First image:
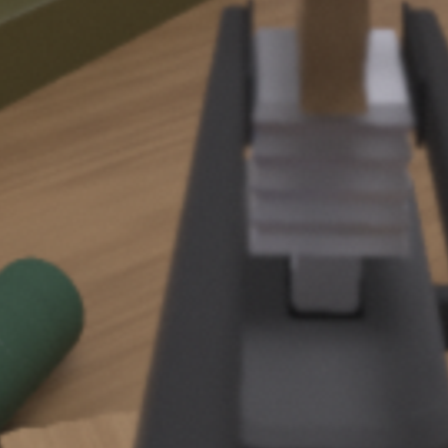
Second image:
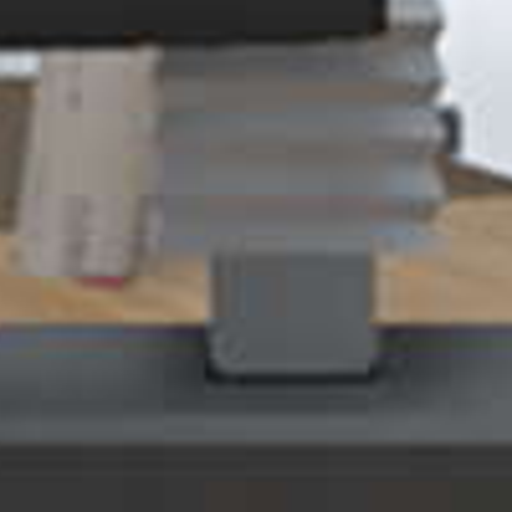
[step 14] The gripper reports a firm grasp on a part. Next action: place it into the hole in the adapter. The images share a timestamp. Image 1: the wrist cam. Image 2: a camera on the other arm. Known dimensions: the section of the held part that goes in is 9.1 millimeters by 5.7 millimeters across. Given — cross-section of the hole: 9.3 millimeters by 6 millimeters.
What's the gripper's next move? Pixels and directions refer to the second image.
It's lined up and straight, so slide it straight in.
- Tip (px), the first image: (323, 283)
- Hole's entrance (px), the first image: (323, 285)
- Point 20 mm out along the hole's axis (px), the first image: (328, 85)
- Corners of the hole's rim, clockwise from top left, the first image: (290, 255), (353, 256), (359, 317), (292, 316)
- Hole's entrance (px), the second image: (291, 362)
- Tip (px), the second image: (291, 359)
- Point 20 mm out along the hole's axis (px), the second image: (294, 11)
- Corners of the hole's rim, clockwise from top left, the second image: (208, 346), (370, 346), (377, 378), (208, 378)
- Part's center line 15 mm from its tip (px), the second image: (293, 98)
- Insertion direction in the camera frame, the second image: [0.00, 0.98, 0.21]
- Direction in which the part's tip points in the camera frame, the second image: [0.00, 0.98, 0.21]
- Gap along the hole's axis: 0 mm
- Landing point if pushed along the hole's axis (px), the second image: (291, 362)
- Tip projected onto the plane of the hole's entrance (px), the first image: (323, 285)
